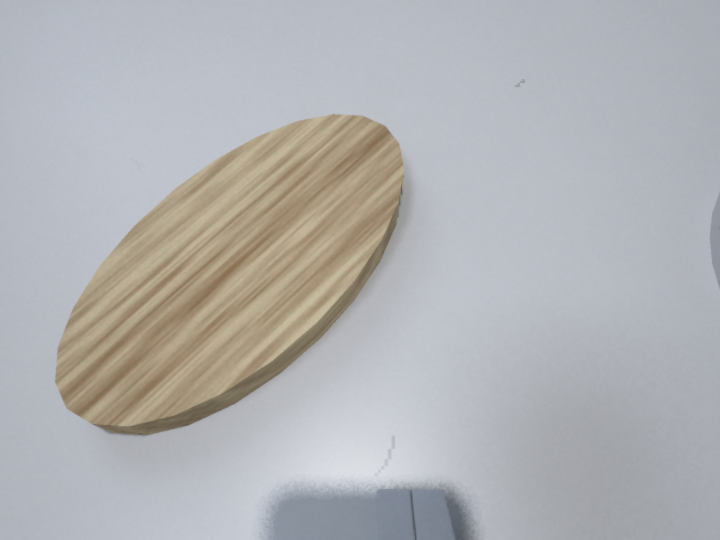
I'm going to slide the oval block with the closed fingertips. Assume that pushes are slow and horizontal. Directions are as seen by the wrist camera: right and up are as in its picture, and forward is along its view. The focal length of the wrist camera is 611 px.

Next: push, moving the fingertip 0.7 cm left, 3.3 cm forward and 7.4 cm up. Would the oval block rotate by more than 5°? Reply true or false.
true

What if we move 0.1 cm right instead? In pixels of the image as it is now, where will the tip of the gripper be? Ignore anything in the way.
(413, 513)
